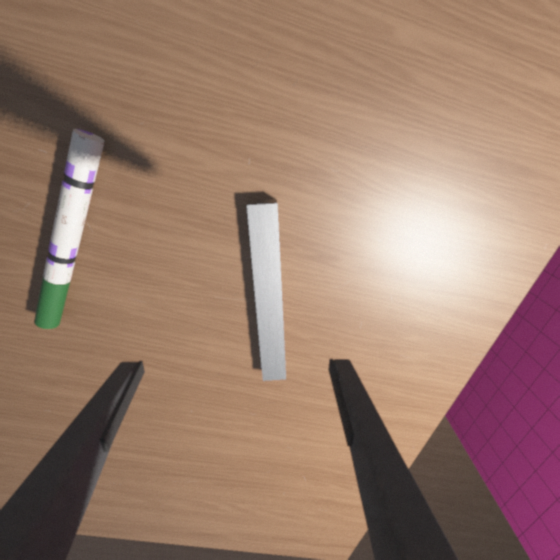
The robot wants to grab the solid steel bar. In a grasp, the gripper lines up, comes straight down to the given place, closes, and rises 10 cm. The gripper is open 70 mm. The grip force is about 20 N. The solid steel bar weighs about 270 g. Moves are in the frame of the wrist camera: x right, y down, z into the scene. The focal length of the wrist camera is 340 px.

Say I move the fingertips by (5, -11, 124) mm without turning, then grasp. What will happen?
It's held firmly, and lifts cleanly.

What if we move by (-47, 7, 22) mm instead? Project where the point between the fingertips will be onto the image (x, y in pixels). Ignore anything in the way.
(139, 367)

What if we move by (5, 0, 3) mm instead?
(251, 363)

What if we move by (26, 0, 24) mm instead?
(301, 351)

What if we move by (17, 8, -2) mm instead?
(282, 388)
